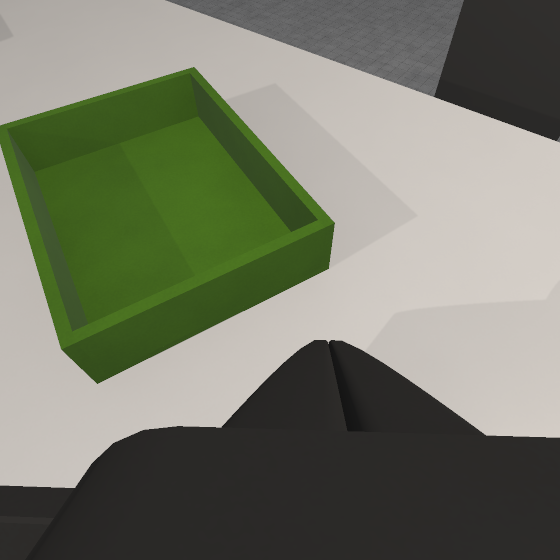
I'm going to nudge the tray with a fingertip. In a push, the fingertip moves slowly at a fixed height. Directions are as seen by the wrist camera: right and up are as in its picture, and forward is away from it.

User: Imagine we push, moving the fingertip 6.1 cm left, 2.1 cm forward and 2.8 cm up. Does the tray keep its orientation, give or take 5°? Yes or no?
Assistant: No

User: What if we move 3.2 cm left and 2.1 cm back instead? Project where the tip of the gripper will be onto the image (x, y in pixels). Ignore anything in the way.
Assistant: [203, 378]

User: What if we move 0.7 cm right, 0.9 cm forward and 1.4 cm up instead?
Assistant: [347, 310]

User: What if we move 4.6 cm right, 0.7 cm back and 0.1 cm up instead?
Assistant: [497, 360]

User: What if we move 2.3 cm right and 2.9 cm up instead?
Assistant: [404, 260]

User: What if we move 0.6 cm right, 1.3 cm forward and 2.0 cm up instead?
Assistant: [340, 290]

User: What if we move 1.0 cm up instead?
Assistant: [327, 326]
